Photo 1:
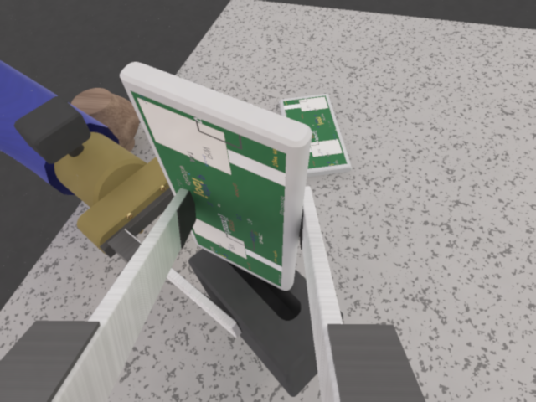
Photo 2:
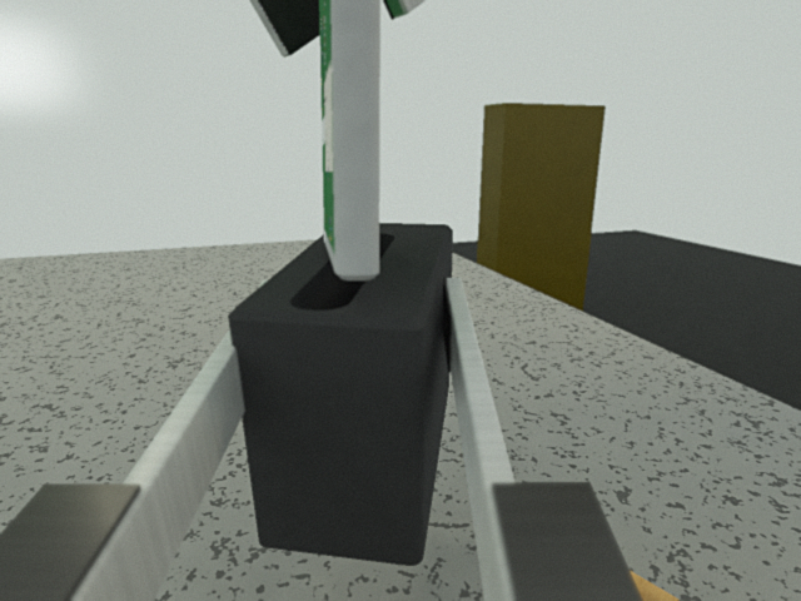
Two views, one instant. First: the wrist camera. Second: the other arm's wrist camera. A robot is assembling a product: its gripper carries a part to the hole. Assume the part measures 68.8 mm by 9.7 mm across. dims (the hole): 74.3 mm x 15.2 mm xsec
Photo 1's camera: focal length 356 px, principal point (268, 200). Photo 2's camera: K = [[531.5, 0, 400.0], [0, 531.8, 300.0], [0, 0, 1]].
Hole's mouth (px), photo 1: (255, 274)
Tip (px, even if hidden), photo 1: (242, 261)
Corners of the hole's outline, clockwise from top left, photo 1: (211, 245), (229, 231), (305, 307), (287, 325)
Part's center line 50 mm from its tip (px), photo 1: (235, 224)
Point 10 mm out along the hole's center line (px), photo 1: (252, 266)
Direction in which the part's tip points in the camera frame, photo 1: [0.02, 0.52, 0.85]
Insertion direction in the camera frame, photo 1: [0.11, 0.61, 0.79]
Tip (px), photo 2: (346, 256)
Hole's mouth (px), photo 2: (351, 263)
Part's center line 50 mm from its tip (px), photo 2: (344, 61)
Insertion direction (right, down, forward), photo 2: [0.01, 0.93, 0.36]
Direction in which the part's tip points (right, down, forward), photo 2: [-0.01, 0.97, 0.23]
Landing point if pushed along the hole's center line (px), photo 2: (347, 273)
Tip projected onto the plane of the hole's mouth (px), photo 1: (244, 265)
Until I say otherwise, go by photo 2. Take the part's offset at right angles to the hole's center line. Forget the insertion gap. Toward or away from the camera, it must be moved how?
Away from the camera
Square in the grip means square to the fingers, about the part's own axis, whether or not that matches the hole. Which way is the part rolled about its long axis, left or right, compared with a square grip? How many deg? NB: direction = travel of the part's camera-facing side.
Left, 28°
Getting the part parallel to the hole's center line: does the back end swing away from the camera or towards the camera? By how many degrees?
Towards, 7°
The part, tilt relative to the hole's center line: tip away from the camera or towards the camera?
Towards
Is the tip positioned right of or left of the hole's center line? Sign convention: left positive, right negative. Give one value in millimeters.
1.5
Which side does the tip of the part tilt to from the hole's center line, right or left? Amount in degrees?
Left, 2°
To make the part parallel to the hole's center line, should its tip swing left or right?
Right
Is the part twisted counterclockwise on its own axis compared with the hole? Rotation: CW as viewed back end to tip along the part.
Yes
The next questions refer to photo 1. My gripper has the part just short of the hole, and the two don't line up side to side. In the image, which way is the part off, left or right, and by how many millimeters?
Left, 4.8 mm
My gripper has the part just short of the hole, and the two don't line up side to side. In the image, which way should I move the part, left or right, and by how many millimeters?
Right, 4.8 mm
